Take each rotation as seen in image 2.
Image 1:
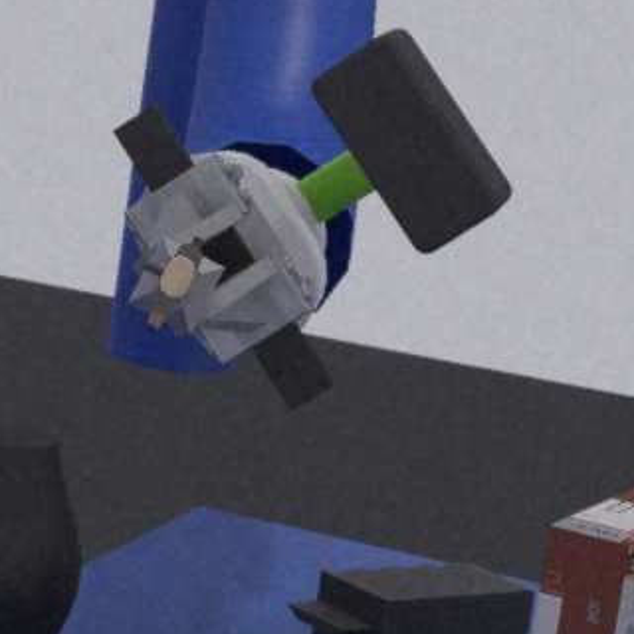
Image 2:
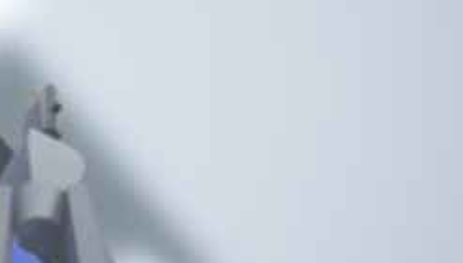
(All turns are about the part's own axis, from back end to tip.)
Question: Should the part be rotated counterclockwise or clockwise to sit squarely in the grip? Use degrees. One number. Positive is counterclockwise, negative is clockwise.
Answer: 30
